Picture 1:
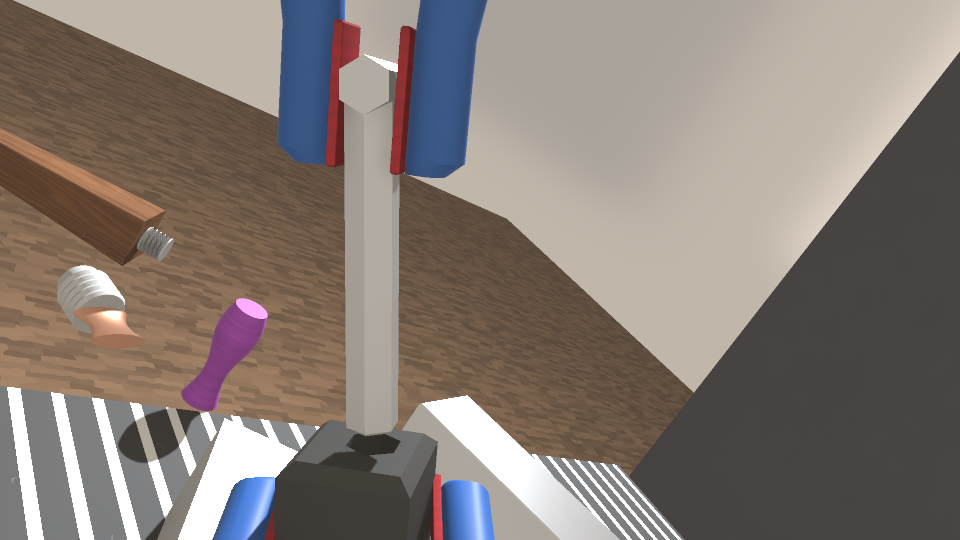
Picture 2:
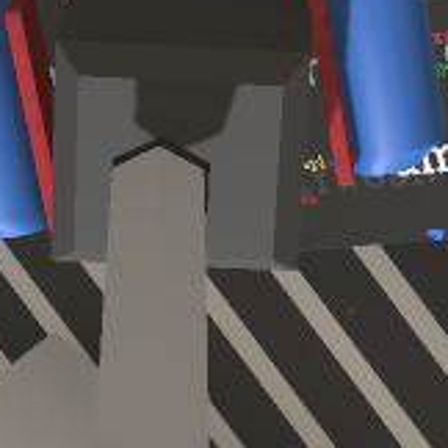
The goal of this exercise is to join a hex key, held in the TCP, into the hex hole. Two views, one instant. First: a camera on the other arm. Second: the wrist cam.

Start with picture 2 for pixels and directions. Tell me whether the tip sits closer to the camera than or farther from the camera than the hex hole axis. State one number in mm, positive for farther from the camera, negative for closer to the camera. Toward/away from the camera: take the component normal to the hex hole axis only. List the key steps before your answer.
Picture 2: tip at (157, 189), hex hole at (160, 185)
Picture 1: tip at (372, 427), hex hole at (373, 443)
Let g be the gap along the axis, d the offset away from picture 2's camera, and s the offset to the right in picture 2
s ≈ -0.2 mm
In picture 2 it looks 0.3 mm out along the axis: 0.47 g + 0.88 d = 0.3
In picture 1 it looks 2.3 mm out along the axis: 0.9 g + 0.4 d + 0.15 s = 2.3
Solving: g = 3.2 mm, d = -1.4 mm
Answer: -1.4
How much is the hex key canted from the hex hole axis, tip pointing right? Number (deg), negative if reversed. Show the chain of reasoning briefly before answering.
Tip at (157, 189)
30 mm back along its center line: (151, 430)
If it were straight, that would be at (119, 422)
The difference has a component of 33.0 px right
At about 16.77 px/mm, that's 33.0 / 16.77 = 2.0 mm
Its back end leans asin(2.0 / 30) = 4° that way, so its tip points left
Answer: -4
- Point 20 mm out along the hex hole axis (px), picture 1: (381, 312)
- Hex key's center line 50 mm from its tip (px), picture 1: (372, 69)
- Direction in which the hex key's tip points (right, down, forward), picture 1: [-0.03, 0.98, 0.19]
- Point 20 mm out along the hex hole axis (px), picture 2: (137, 327)
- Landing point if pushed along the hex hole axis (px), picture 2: (160, 169)
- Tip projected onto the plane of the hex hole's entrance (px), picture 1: (371, 447)
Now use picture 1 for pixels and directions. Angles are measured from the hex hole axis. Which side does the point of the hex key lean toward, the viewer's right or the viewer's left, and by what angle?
The viewer's right, 3°
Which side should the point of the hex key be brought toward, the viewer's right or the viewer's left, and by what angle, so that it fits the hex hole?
The viewer's left, 3°
